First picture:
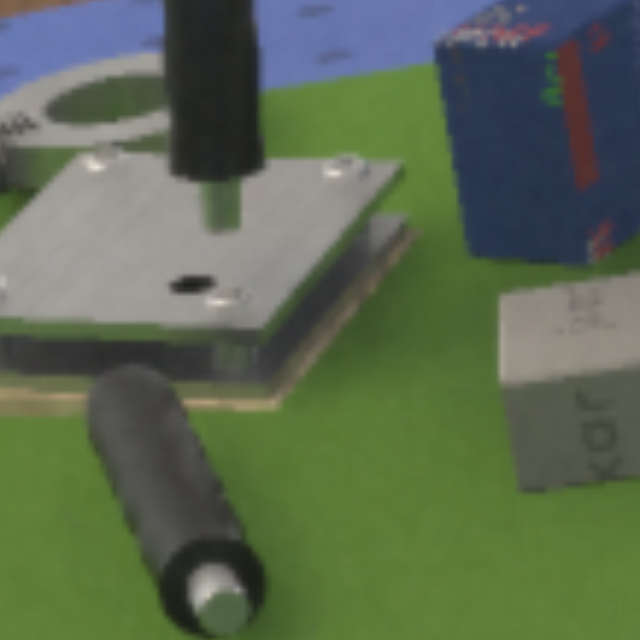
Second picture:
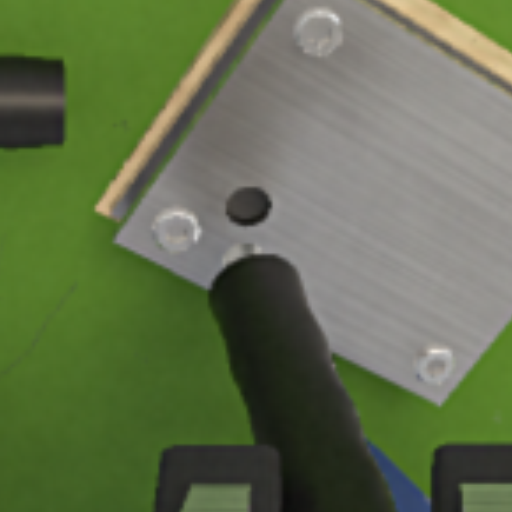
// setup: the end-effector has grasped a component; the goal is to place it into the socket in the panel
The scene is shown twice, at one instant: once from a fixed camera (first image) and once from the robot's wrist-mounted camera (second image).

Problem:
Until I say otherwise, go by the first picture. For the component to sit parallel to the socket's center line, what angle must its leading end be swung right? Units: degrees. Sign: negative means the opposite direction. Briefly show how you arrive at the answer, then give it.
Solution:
Leading end at (219, 227)
20 mm back along its center line: (211, 57)
If it were straight, that would be at (202, 63)
The difference has a component of 9.6 px right
At about 8.84 px/mm, that's 9.6 / 8.84 = 1.1 mm
Its tail end leans asin(1.1 / 20) = 3° that way, so its leading end points left
So: 3
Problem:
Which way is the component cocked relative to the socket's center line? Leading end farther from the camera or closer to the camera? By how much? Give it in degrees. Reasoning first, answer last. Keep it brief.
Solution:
If it were straight, the component would be seen about 69° from end-on
It's seen about 75° from end-on
Its tail end leans 75 - 69 = 6° farther from the camera, so its leading end points closer to the camera
So: closer, 6 degrees
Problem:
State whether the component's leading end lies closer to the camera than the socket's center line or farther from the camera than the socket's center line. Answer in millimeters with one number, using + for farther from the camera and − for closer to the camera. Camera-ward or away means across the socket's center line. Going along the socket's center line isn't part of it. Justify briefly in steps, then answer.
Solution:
The first picture: leading end at (219, 227), socket at (192, 284)
The second picture: leading end at (242, 260), socket at (248, 206)
Let g be the gap along the axis, d the offset away from the first picture's camera, and s the offset to the right in the first picture
s ≈ 3.8 mm
In the first picture it looks 6.1 mm out along the axis: 0.93 g + 0.37 d = 6.1
In the second picture it looks -2.4 mm across the axis (right is positive): 0.9 d - 0.44 s = -2.4
Solving: g = 6.9 mm, d = -0.8 mm
So: -0.8
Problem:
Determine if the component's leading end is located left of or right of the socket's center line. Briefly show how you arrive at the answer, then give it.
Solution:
Leading end at (219, 227), socket at (192, 284)
Gap along the axis ≈ 6.9 mm
Pushed straight in, it lands at (225, 283)
Its miss has a component of 32.8 px right
Scale that way ≈ 8.69 px/mm
Offset = 32.8 / 8.69 = 3.8 mm
So: right
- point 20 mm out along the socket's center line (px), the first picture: (175, 122)
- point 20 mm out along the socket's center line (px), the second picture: (271, 290)
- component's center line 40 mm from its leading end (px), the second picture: (326, 482)
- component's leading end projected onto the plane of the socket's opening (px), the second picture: (235, 232)
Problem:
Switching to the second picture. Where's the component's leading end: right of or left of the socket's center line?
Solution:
left
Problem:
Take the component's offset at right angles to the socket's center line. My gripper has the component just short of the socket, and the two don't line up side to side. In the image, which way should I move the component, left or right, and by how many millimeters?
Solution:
Right, 2.4 mm
